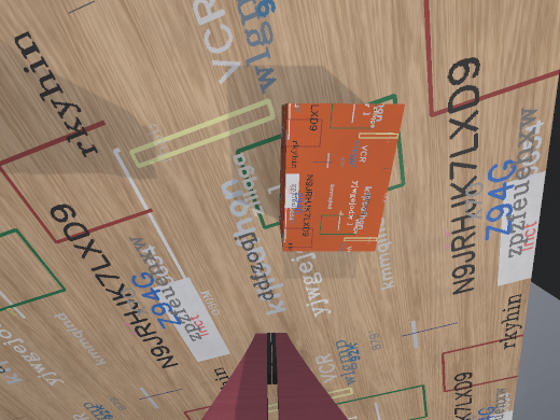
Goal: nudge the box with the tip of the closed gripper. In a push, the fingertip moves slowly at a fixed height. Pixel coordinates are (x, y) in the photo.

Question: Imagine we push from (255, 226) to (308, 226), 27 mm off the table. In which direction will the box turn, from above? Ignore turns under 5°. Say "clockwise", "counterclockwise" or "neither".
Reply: counterclockwise
